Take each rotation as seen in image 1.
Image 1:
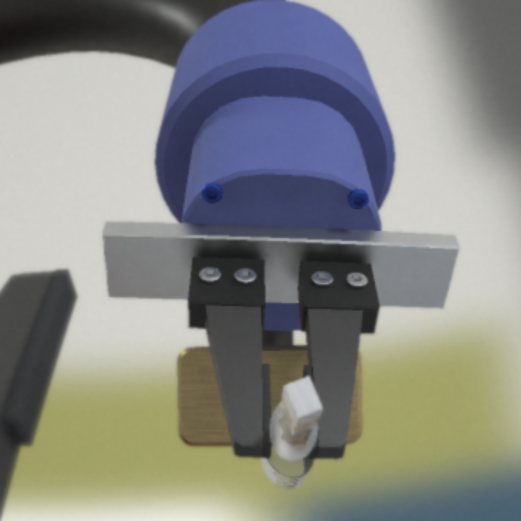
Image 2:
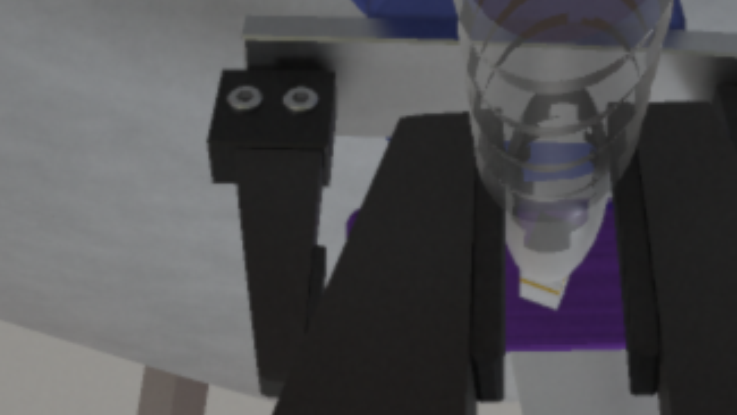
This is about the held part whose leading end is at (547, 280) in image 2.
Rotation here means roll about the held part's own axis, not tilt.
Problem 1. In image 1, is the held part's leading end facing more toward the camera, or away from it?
toward

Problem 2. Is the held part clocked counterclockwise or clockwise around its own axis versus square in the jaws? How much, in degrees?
counterclockwise, 23°

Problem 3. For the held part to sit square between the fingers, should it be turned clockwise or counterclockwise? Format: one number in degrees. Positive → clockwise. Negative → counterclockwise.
23
